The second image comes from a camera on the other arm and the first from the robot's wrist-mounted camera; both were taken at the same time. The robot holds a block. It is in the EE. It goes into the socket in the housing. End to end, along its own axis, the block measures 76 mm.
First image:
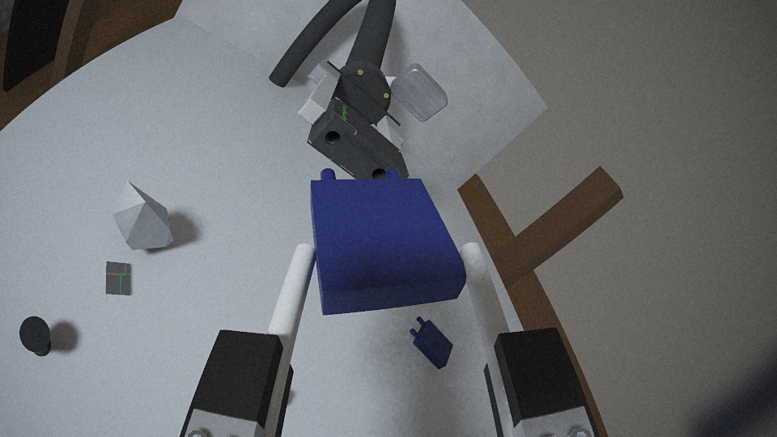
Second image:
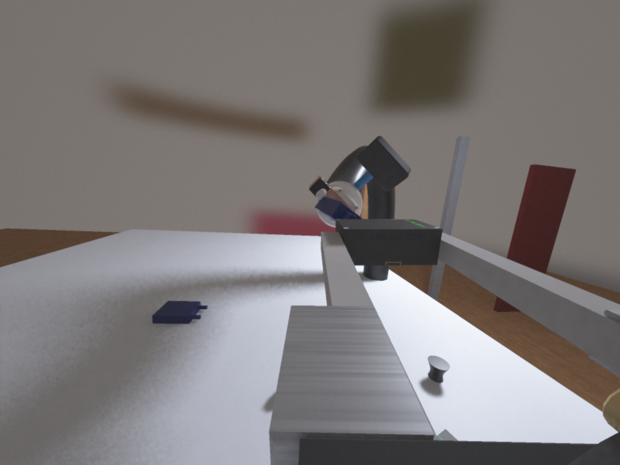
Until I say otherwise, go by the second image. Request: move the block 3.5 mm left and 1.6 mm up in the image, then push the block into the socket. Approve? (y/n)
No. That move goes the wrong way. Tilt the block's rear end 10° right, pivoting on its leading end. Roll it 37° clockwise, as seen from its rear end. Shift the block 3.5 mm right and 1.6 mm up in the image. Then guide it straight in.
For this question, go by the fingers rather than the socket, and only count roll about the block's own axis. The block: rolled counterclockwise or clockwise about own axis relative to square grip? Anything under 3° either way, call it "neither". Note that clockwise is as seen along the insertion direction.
Clockwise
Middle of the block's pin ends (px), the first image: (360, 173)
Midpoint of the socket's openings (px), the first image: (356, 157)
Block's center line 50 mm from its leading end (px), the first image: (381, 243)
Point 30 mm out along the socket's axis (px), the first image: (358, 185)
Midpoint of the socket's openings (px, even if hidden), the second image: (376, 232)
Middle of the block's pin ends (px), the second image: (367, 231)
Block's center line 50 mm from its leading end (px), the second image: (345, 219)
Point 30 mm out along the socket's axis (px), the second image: (365, 224)
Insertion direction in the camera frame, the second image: [0.04, 0.25, -0.97]
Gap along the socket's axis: 11.7 mm
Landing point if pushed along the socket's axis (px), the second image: (372, 235)
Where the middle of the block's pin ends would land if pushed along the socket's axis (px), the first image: (359, 162)
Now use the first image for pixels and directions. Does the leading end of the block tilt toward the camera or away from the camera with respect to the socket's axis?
Toward
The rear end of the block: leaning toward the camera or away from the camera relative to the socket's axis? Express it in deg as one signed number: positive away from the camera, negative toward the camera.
6
